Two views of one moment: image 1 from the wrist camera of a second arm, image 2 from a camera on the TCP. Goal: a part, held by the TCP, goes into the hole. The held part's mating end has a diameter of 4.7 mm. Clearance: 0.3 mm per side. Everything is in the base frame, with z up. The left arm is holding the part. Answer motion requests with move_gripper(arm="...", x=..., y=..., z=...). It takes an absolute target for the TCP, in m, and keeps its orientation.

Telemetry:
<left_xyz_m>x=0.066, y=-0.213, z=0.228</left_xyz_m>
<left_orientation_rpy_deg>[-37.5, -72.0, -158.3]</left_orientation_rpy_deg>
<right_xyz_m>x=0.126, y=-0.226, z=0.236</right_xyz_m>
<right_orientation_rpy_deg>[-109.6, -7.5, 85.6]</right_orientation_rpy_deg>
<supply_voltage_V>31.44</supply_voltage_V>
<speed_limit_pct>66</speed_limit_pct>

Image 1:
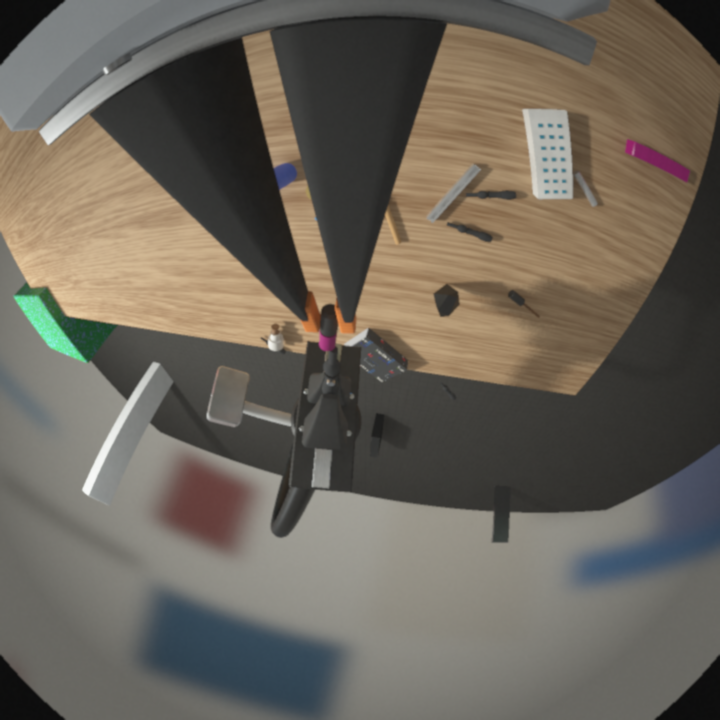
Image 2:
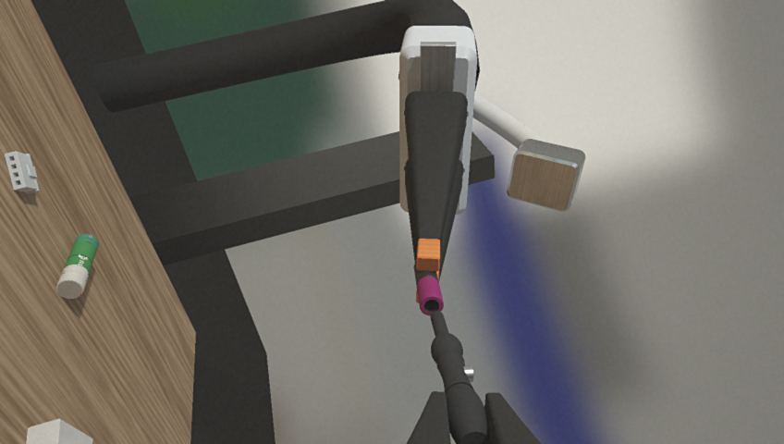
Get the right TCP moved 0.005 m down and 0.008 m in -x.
move_gripper(arm="right", x=0.118, y=-0.226, z=0.231)
